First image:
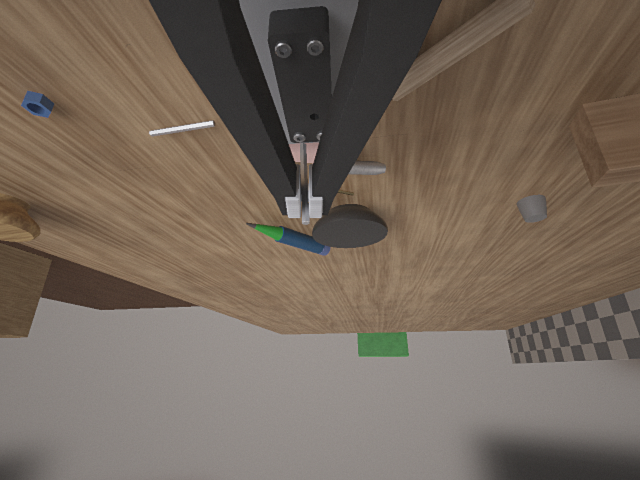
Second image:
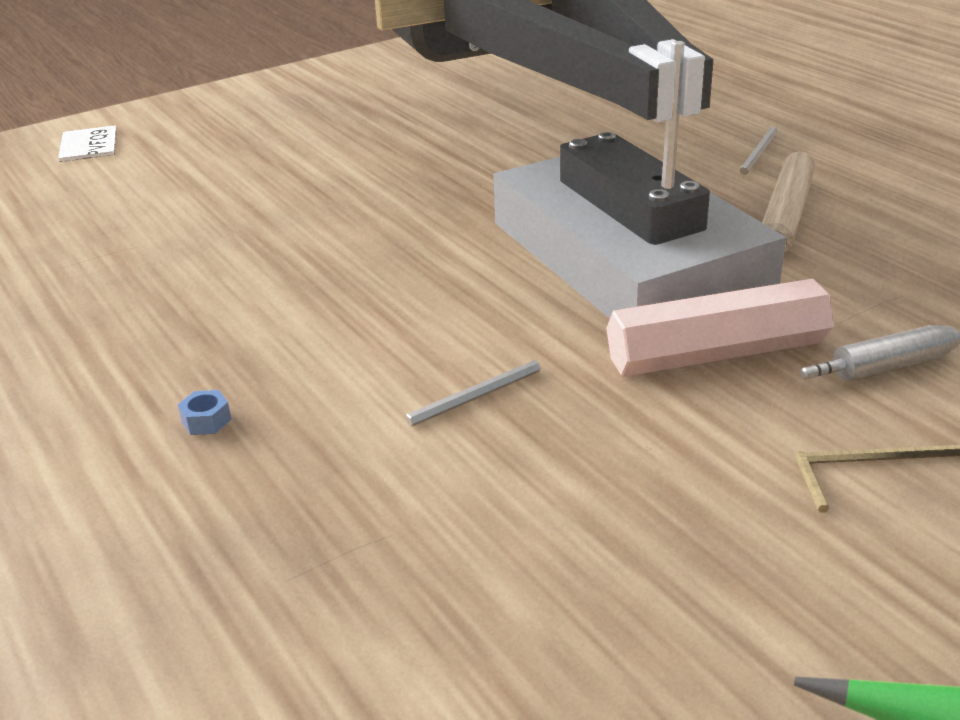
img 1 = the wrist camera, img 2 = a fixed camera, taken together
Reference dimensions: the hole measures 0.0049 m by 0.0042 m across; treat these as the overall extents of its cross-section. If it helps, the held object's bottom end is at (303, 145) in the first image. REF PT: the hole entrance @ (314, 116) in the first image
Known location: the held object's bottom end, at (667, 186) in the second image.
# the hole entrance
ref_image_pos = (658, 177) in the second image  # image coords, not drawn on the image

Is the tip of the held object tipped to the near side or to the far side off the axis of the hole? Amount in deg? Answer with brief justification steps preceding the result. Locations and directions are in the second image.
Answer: Tip at (667, 186)
30 mm back along its center line: (674, 95)
If it were straight, that would be at (673, 97)
The difference has a component of 1.9 px to the far side
At about 1.16 px/mm, that's 1.9 / 1.16 = 1.6 mm
Its tail end leans asin(1.6 / 30) = 3° that way, so its tip points to the near side
So: 3° to the near side

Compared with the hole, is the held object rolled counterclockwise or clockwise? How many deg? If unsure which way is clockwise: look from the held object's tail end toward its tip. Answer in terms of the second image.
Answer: Hard to tell from this view: probably between 34° clockwise and 1° counterclockwise. A closer look or another angle would help.

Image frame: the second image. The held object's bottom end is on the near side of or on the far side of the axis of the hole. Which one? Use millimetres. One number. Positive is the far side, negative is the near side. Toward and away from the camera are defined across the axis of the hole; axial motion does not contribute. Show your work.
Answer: The second image: tip at (667, 186), hole at (658, 177)
The first image: tip at (303, 145), hole at (314, 116)
Let g be the gap along the axis, d the offset away from the second image's camera, and s the offset to the right in the second image
s ≈ 3.1 mm
In the second image it looks -2.8 mm out along the axis: 0.91 g + 0.41 d = -2.8
In the first image it looks 13.9 mm out along the axis: 0.73 g - 0.58 d + 0.36 s = 13.9
Solving: g = 4.4 mm, d = -16.5 mm
So: -16.5
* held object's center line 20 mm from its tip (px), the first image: (304, 176)
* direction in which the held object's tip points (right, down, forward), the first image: [-0.04, -0.91, 0.41]
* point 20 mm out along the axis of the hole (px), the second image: (661, 121)
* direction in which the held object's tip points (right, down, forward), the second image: [0.02, 0.86, 0.51]
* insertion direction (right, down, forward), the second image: [0.04, 0.83, 0.56]
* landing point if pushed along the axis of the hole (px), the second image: (666, 199)
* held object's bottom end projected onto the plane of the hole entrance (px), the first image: (303, 138)
